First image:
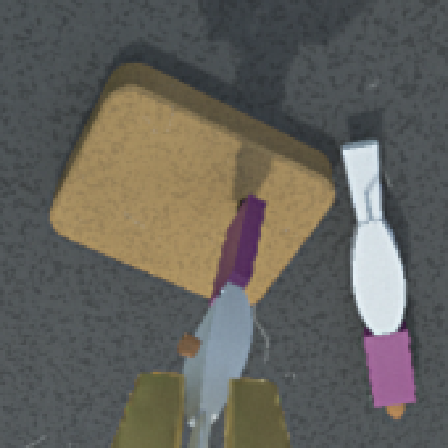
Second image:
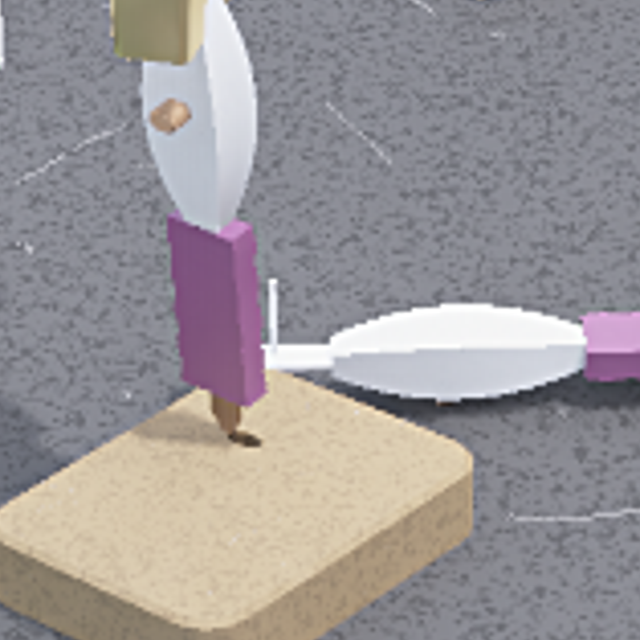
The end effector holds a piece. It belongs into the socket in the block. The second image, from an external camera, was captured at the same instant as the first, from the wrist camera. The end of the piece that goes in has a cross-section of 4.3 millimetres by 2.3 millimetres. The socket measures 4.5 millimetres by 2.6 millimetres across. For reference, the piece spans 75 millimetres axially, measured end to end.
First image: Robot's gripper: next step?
Swing the piece's back end 7° to the right, pivoting on its leading end. Roll it 2° clockwise, as seen from its back end. Shift the piece 1.3 mm to the left and 2.2 mm further from the camera. Then guide it straight in.
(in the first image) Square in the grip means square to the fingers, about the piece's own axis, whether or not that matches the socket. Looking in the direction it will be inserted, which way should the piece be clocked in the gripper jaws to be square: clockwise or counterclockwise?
Counterclockwise
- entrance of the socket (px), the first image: (243, 207)
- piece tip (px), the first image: (250, 197)
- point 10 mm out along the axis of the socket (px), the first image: (243, 238)
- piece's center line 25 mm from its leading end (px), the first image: (232, 280)
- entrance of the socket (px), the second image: (245, 439)
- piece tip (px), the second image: (228, 430)
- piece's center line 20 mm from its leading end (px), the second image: (215, 286)
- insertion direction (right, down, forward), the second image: [0.09, 0.81, 0.58]
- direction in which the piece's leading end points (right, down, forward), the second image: [0.14, 0.73, 0.67]
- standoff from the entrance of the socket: 0.2 mm
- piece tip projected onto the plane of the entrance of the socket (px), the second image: (228, 432)
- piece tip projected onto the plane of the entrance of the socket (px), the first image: (250, 197)
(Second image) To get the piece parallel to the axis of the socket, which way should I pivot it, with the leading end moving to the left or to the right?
left
